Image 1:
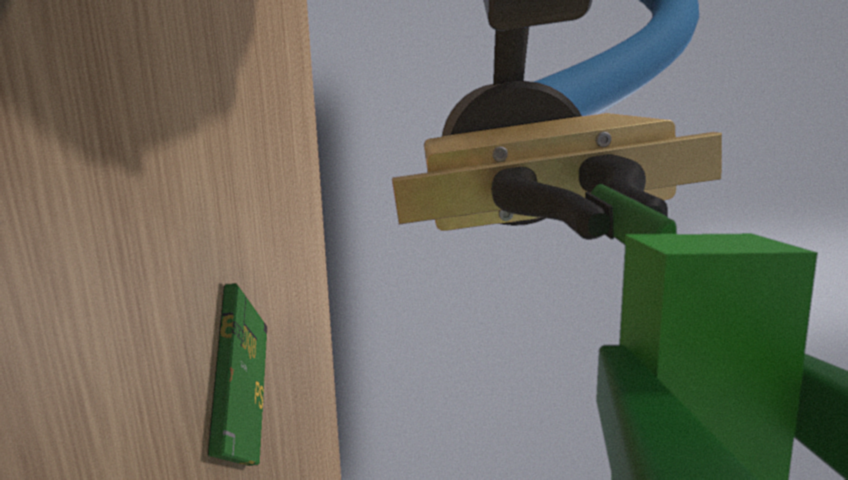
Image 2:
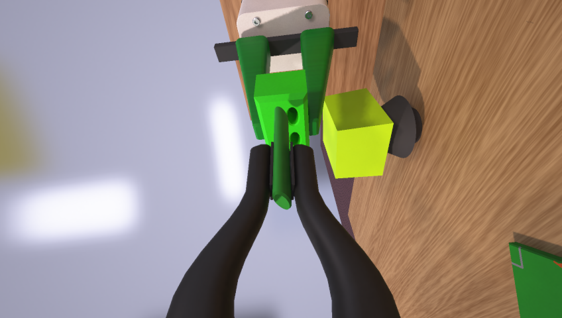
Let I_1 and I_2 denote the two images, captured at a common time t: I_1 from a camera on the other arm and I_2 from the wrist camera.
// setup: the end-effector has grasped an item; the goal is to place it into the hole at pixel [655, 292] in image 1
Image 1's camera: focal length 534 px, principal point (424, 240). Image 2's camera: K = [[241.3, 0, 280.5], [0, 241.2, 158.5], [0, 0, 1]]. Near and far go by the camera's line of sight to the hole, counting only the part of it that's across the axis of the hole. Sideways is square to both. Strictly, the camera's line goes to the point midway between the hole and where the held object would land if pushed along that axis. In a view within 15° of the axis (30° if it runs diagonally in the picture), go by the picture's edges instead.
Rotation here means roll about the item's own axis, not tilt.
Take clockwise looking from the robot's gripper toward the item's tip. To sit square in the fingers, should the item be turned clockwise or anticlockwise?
clockwise
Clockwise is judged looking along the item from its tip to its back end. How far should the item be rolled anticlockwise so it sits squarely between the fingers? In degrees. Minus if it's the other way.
22
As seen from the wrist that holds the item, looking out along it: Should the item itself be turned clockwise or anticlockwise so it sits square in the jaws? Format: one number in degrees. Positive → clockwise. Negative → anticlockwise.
22
